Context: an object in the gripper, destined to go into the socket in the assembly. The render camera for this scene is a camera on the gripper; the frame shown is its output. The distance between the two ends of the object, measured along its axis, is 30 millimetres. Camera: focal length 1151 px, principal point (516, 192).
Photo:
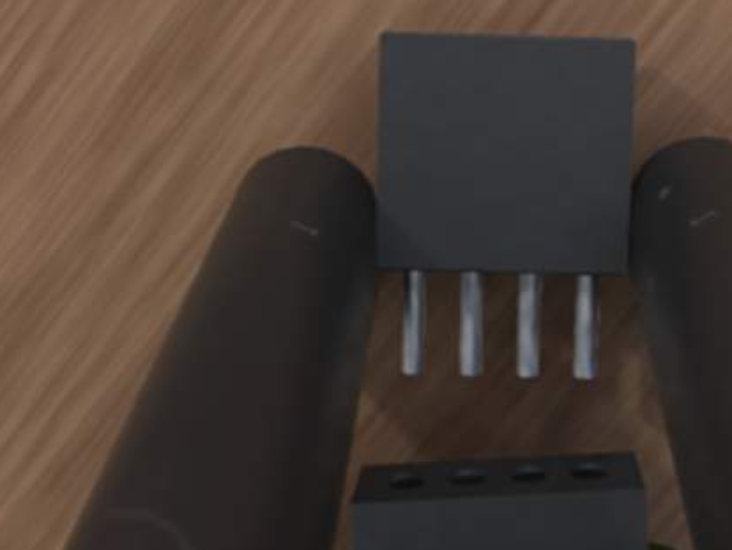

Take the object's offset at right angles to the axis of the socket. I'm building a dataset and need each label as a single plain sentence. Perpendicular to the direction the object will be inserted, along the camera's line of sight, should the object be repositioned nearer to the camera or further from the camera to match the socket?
It should be repositioned nearer to the camera.

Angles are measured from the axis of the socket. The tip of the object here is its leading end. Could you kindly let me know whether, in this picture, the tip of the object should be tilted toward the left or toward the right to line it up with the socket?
The tip should be tilted toward the right.
